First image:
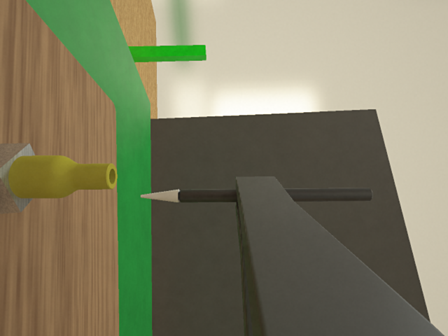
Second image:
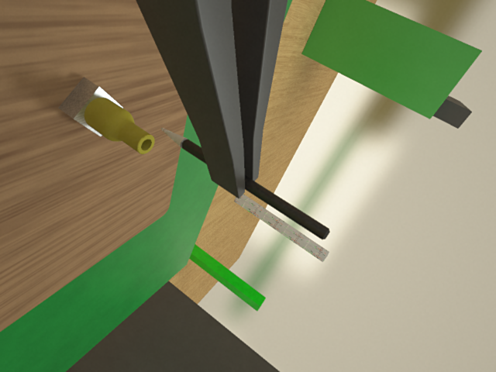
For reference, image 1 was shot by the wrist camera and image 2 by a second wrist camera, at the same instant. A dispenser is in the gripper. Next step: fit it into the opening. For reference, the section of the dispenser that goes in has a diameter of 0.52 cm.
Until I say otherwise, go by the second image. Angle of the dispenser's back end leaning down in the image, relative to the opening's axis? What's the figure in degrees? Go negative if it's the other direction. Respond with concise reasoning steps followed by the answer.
Leading end at (161, 128)
50 mm back along its center line: (241, 180)
If it were straight, that would be at (241, 180)
The difference has a component of 0.0 px up in the image
At about 2.27 px/mm, that's 0.0 / 2.27 = 0.0 mm
Its back end leans asin(0.0 / 50) = 0° that way
Answer: 0
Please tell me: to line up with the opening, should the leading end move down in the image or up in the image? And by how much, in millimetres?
down, 11.9 mm
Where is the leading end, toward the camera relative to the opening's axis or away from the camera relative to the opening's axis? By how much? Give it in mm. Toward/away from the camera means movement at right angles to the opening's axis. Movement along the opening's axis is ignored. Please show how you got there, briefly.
The second image: leading end at (161, 128), opening at (146, 144)
The first image: leading end at (141, 196), opening at (112, 176)
Let g be the gap along the axis, d the offset away from the second image's camera, and s the offset downward in the second image
s ≈ -11.9 mm
In the second image it looks 1.3 mm out along the axis: 0.78 g + 0.62 d + 0.02 s = 1.3
In the first image it looks 8.1 mm across the axis (down is positive): -0.66 d + 0.75 s = 8.1
Solving: g = 22.5 mm, d = -25.8 mm
Answer: toward, 25.8 mm
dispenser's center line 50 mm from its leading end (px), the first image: (264, 195)
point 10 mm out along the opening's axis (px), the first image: (132, 176)
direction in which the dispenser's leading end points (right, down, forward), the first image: [-1.00, 0.01, -0.01]
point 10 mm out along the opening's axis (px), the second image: (158, 152)
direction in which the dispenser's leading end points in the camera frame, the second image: [-0.80, -0.51, 0.32]
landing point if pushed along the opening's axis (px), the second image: (131, 108)
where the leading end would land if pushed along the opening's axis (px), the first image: (84, 196)
